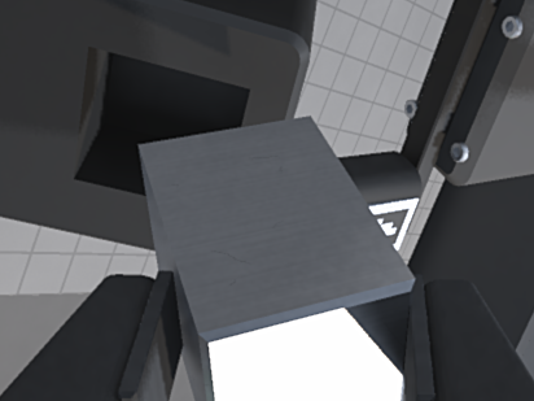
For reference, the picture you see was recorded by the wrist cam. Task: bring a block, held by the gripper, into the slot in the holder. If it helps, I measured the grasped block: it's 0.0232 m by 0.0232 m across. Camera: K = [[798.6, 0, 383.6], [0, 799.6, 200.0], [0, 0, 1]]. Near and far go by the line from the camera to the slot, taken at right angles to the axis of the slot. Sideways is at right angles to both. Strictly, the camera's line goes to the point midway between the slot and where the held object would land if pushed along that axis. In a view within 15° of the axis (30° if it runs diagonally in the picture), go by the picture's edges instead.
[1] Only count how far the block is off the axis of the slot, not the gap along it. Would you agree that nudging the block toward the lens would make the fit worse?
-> Yes
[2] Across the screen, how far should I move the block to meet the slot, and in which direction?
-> 13 mm to the left
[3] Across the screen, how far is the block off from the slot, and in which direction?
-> 13 mm to the right
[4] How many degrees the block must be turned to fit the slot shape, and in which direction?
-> 15.0° clockwise
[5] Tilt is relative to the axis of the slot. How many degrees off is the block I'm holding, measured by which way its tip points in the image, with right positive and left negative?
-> -21.5°
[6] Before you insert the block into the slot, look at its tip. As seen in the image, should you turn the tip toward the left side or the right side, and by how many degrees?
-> The right side, 21.5 degrees
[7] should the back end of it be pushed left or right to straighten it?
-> left
